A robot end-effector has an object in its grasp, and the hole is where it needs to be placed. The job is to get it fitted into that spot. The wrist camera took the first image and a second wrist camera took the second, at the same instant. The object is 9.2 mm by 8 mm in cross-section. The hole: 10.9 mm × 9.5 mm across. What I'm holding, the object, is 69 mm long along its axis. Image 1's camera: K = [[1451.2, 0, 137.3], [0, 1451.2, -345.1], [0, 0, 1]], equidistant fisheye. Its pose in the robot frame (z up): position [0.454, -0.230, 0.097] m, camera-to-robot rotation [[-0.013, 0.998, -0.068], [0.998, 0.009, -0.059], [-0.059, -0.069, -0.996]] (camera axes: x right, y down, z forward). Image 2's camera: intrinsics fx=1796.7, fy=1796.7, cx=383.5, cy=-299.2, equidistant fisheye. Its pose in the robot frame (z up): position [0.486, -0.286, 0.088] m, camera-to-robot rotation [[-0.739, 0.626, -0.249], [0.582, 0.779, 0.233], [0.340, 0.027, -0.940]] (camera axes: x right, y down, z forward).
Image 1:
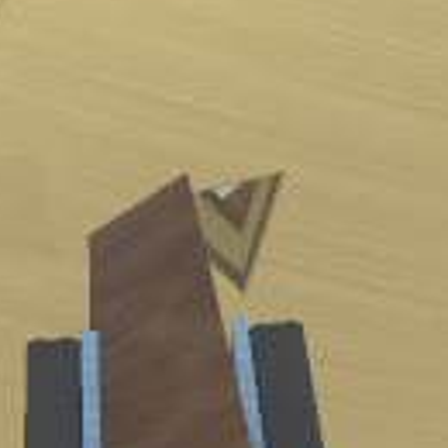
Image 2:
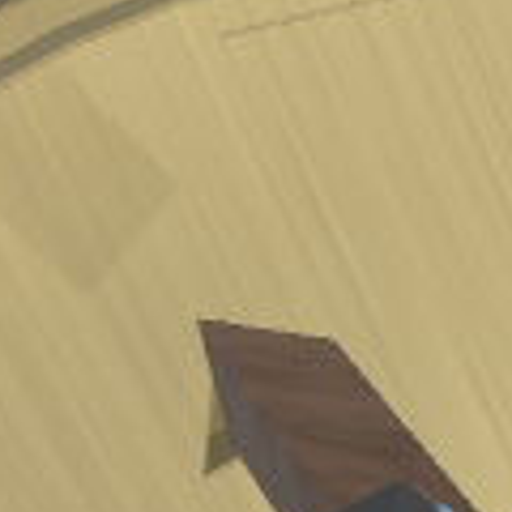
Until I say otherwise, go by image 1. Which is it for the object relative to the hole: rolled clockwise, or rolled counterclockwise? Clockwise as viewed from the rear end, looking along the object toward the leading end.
counterclockwise

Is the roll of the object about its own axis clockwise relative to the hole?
no

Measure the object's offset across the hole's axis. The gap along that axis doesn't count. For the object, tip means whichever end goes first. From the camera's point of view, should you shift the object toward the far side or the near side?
The far side

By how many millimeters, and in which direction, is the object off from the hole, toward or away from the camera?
1.3 mm toward the camera

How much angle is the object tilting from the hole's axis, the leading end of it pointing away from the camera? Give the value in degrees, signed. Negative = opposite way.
-1

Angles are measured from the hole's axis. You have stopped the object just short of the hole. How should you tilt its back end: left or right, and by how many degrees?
Left, 6°

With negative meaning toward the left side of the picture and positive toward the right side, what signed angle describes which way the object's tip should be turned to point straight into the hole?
+6°

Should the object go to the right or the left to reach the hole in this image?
The right

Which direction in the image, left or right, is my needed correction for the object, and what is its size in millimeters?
Right, 5.3 mm
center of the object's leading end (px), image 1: (157, 229)
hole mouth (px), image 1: (224, 225)
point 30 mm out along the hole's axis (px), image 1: (223, 375)
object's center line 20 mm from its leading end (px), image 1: (173, 334)
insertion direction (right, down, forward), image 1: [0.06, 0.07, 1.00]
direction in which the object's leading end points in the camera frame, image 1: [-0.04, 0.04, 1.00]
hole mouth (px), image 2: (260, 400)
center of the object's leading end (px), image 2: (253, 366)
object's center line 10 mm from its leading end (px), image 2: (309, 445)
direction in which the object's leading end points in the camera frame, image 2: [-0.37, -0.12, 0.92]
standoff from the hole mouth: 5.9 mm
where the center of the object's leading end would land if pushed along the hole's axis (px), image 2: (228, 333)
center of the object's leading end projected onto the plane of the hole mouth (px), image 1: (160, 206)

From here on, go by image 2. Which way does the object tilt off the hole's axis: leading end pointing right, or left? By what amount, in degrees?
2° left

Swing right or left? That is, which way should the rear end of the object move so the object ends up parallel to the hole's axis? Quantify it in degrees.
2° left

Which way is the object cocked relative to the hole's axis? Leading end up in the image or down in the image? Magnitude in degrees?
5° up

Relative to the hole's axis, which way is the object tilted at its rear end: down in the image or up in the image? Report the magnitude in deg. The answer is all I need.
5° down

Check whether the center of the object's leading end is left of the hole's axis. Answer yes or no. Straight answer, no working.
yes
